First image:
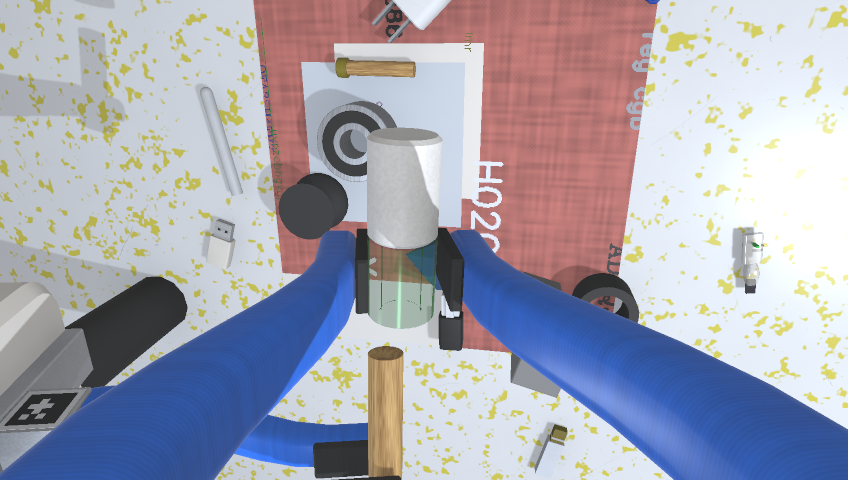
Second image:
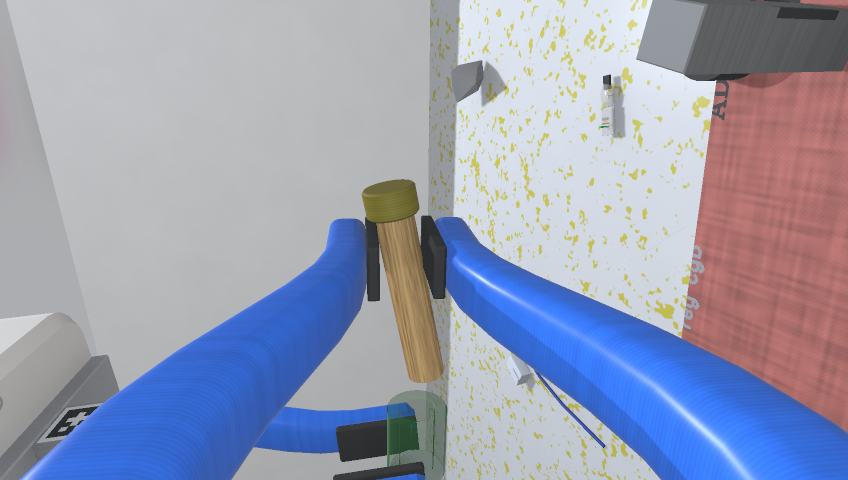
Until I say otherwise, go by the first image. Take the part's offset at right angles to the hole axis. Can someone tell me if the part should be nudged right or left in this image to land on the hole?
It should be nudged right.
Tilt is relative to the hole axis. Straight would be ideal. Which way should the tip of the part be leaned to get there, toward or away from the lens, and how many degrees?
Toward the lens, 11°
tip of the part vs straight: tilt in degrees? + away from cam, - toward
+11°
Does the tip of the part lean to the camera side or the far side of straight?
It leans to the far side, by 11°.
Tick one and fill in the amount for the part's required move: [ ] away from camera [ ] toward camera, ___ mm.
Toward camera, 1.3 mm
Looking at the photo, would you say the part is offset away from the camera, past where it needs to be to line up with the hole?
Yes
